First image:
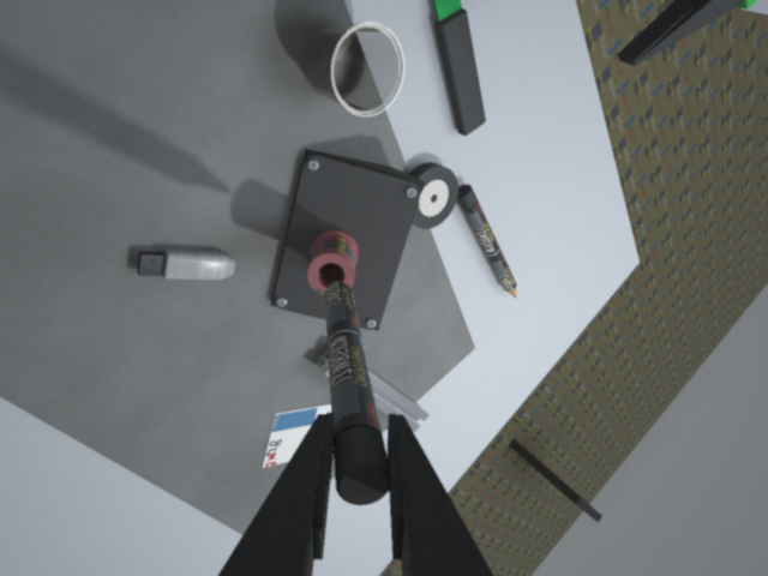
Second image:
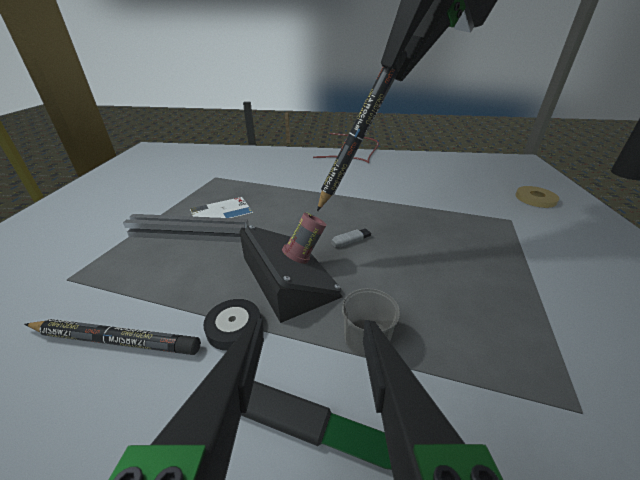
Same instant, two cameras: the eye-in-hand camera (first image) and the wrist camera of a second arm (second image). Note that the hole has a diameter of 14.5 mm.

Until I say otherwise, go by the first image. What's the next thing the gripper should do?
Tilt the gripped marker's rear end 4° left and 2° away from the camera, pivoting on its leading end. Move the gripped marker 3.2 mm left and 0.5 mm away from the camera. Then slide it straight in.
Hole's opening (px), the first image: [331, 275]
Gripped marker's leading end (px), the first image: [336, 281]
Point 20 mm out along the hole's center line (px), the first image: [329, 289]
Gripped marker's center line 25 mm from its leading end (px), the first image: [339, 298]
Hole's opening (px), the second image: [315, 219]
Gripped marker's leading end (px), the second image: [317, 211]
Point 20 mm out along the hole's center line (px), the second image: [325, 200]
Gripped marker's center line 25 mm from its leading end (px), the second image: [329, 187]
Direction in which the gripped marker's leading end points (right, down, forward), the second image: [-0.45, 0.82, 0.34]
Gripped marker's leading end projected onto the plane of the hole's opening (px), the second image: [313, 218]
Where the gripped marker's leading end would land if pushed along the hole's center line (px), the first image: [337, 275]

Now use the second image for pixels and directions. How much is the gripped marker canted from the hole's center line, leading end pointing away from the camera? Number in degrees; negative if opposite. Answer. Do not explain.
5

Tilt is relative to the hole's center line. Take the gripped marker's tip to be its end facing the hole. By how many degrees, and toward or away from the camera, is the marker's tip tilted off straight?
5 degrees, away from the camera.
